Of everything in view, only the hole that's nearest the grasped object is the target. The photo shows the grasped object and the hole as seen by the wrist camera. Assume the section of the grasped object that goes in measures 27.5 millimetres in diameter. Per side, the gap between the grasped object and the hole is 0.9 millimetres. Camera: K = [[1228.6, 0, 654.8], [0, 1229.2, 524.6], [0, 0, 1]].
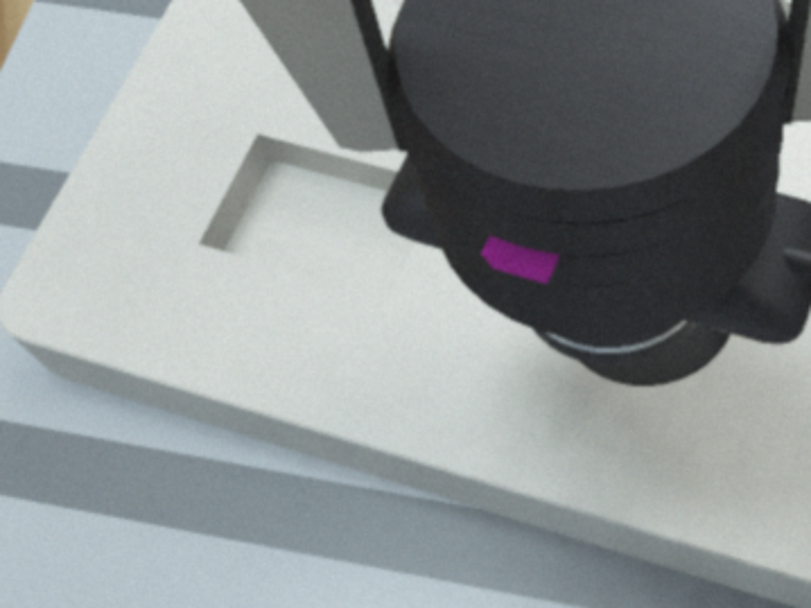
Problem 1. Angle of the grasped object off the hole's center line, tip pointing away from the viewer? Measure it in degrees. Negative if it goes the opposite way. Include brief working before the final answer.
If it were straight, the grasped object would be seen about 32° from end-on
It's seen about 32° from end-on
Its back end leans 32 - 32 = 0°
So: 0
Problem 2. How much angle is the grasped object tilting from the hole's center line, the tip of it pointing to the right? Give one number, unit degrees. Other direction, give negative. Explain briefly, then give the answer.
Tip at (614, 284)
30 mm back along its center line: (598, 146)
If it were straight, that would be at (594, 150)
The difference has a component of 5.0 px to the right
At about 8.45 px/mm, that's 5.0 / 8.45 = 0.6 mm
Its back end leans asin(0.6 / 30) = 1° that way, so its tip points to the left
So: -1
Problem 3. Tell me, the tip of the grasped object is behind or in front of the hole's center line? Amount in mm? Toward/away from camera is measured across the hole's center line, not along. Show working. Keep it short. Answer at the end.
Tip at (614, 284), hole at (646, 304)
Gap along the axis ≈ 32.6 mm
Pushed straight in, it lands at (629, 388)
Its miss has a component of 81.2 px toward the viewer
Scale that way ≈ 5.27 px/mm
Offset = 81.2 / 5.27 = 15.4 mm
So: 15.4 mm in front
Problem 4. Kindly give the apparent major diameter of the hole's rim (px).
171
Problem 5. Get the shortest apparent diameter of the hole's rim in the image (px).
149
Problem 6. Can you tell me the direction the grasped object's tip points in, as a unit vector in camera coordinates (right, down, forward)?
[0.03, 0.36, 0.93]
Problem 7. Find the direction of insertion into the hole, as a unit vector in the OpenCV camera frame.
[0.05, 0.34, 0.94]
